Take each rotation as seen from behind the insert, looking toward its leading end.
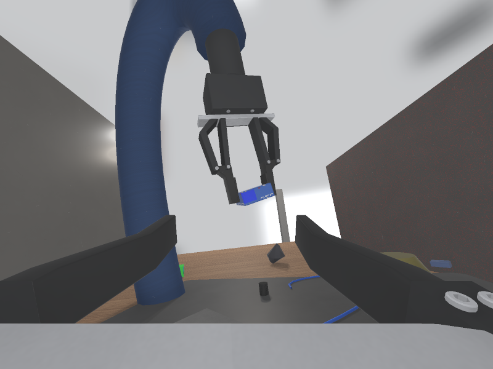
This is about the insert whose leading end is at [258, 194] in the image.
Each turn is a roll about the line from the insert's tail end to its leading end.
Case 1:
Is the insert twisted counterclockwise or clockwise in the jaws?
clockwise

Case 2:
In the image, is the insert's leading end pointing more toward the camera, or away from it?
toward
